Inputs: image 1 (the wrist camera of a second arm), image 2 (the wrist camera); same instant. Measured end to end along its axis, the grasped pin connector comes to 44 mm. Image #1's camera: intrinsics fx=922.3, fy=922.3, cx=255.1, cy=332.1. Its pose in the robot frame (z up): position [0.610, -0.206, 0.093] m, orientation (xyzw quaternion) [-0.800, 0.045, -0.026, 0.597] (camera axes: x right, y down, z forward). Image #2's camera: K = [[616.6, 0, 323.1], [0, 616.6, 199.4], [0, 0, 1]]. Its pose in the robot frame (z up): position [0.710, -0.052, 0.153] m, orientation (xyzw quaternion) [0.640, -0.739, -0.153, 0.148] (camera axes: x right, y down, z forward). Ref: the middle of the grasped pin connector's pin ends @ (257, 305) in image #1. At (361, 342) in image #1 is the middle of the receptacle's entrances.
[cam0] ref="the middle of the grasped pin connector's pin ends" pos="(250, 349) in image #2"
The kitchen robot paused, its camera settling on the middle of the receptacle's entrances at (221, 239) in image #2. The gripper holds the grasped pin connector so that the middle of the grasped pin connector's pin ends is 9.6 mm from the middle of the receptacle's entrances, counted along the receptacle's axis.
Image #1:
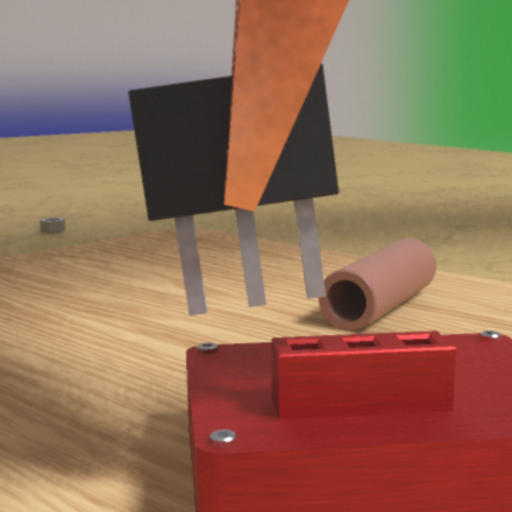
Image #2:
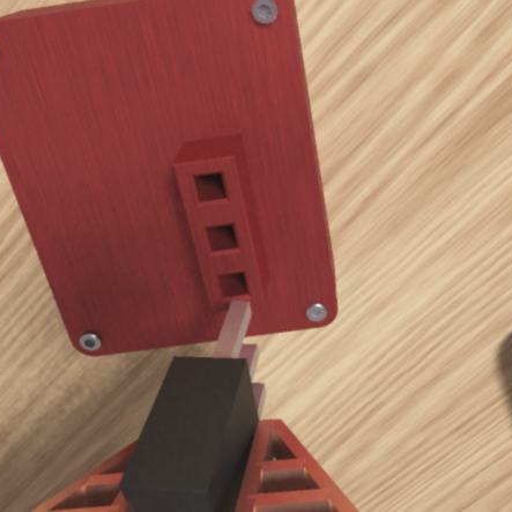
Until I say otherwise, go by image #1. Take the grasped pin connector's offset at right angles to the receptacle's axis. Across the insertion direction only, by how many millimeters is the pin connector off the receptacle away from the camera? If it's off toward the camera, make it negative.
-6.3 mm
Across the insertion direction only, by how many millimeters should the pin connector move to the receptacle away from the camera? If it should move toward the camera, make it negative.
+6.3 mm
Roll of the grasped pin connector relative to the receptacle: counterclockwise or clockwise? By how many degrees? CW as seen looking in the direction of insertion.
4° clockwise
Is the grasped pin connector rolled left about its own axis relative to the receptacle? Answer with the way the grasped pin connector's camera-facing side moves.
yes
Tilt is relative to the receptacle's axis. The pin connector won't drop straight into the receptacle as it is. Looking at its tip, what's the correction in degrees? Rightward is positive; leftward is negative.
-8°
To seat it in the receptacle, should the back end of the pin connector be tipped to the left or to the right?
right
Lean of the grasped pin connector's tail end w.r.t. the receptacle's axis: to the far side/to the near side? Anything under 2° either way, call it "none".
far side
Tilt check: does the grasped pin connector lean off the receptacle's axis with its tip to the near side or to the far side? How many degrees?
8° to the near side
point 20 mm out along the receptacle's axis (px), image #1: (363, 248)
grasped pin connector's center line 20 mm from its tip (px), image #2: (227, 428)
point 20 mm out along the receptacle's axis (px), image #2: (207, 291)
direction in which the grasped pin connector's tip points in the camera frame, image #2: [0.11, -0.53, 0.84]
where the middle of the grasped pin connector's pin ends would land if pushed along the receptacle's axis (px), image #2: (253, 323)
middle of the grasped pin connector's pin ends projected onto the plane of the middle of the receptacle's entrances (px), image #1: (257, 350)
